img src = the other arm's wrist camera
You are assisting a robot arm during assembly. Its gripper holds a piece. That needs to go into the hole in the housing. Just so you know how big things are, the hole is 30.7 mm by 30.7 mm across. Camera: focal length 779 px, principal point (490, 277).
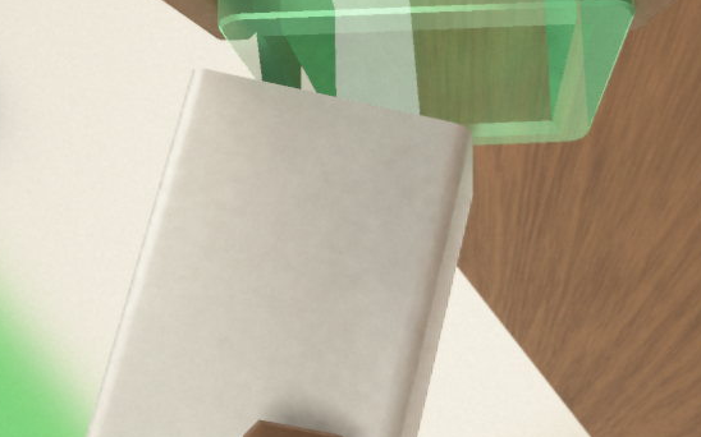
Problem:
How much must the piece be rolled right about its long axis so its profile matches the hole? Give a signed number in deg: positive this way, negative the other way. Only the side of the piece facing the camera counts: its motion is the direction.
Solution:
-0.7
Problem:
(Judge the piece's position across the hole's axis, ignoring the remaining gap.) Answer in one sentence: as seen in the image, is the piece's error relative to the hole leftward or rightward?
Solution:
Its error is leftward.
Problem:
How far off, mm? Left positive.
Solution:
10.7 mm
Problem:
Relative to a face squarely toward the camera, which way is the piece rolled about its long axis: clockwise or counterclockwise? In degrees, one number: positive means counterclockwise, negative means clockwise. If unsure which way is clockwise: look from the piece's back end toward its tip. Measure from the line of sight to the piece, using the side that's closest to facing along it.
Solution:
+13.0
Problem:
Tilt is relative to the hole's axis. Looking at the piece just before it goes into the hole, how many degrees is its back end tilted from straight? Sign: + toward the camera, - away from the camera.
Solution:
-1.8°
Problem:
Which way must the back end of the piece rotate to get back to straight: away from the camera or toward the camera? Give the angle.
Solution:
Toward the camera, 1.8°
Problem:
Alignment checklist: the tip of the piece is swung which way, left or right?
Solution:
right
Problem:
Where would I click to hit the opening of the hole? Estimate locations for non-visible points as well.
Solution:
(438, 93)
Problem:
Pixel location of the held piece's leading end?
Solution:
(351, 141)
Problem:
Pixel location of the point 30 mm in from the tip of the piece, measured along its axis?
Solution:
(289, 386)
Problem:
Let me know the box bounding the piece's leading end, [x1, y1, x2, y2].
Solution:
[185, 64, 473, 198]
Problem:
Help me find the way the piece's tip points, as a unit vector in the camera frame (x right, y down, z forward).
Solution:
[0.21, -0.97, 0.14]
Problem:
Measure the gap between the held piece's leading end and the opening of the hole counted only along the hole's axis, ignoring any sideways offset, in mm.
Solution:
5.9 mm
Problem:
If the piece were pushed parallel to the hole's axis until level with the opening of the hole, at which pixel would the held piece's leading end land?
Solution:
(350, 95)
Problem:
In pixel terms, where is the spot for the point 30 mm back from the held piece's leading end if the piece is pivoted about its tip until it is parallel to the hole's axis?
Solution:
(356, 391)
